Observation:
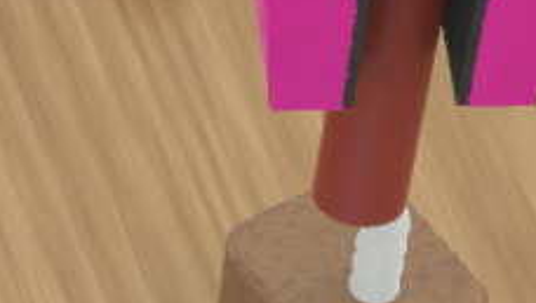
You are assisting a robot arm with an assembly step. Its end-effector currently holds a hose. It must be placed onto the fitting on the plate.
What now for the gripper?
Tilt the hose's top 10° towards the camera, pivoting on its bottom. Shift the hose 4 mm right and 1 mm away from the camera. Then slide it straight on.

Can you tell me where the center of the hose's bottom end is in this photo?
[358, 198]

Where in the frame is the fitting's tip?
[387, 204]

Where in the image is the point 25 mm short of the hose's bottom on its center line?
[387, 40]

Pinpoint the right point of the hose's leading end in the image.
[405, 206]

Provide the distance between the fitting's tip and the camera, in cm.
46.8 cm

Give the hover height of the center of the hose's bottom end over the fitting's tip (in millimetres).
1 mm

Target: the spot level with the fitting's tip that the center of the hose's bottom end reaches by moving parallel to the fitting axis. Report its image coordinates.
[357, 205]

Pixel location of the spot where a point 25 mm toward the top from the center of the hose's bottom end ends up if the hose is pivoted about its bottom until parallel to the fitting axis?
[380, 63]
